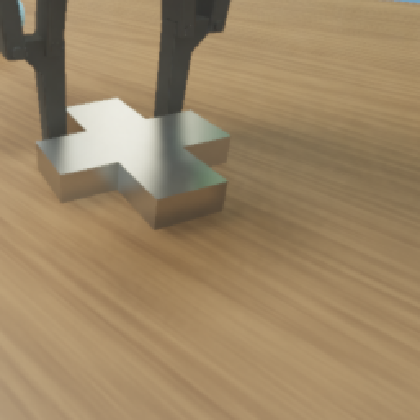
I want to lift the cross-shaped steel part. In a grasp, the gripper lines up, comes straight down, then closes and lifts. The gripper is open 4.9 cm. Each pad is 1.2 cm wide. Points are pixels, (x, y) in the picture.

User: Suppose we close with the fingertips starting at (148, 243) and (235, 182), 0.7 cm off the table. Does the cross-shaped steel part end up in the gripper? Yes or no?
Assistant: No
